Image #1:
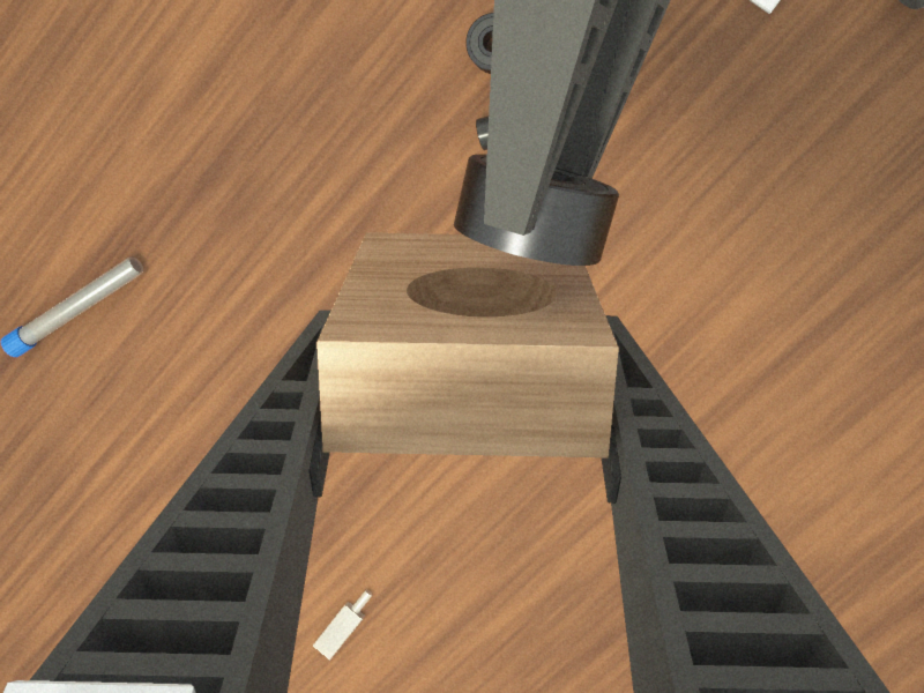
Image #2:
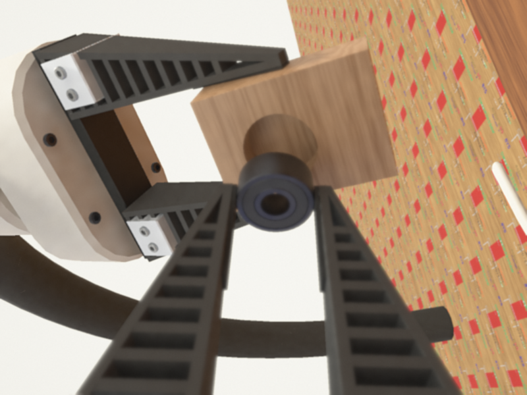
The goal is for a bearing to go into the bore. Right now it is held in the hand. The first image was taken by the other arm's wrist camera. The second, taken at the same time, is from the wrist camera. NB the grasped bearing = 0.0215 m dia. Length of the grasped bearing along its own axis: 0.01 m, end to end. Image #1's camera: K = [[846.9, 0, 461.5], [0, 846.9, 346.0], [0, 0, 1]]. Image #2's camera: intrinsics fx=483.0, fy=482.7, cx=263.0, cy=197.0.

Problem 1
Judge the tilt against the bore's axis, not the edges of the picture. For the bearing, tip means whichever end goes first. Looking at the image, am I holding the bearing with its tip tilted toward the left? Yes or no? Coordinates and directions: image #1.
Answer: Yes
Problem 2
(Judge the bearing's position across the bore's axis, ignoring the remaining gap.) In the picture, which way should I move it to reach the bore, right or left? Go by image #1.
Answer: left
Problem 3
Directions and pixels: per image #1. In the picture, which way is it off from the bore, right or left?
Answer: right
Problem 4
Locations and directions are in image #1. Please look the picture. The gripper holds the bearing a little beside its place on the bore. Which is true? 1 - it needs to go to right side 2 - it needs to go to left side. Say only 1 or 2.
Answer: 2
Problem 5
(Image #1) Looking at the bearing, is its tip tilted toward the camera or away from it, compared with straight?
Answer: toward
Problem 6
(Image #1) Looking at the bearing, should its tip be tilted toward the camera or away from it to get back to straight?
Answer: away
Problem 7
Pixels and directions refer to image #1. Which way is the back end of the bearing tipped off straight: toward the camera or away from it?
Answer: The back end is tipped away from the camera.
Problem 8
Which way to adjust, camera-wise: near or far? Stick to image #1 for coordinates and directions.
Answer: Far.
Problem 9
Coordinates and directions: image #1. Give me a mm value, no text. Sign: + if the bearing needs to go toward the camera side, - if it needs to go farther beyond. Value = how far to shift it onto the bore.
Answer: -2
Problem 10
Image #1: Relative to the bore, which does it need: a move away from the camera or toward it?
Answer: away
